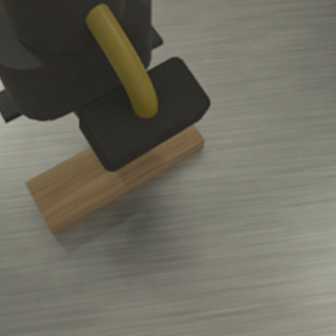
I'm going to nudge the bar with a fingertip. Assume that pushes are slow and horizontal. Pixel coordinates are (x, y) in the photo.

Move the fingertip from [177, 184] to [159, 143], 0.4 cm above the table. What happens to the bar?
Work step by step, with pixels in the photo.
In the photo, it goes mostly up.
The center of mass is at [117, 164].
The push's line passes right of the center of mass.
Pushing up, right of the center of mass, turns it counterclockwise.
Answer: It slides, and turns counterclockwise by about 20° (seen from above).
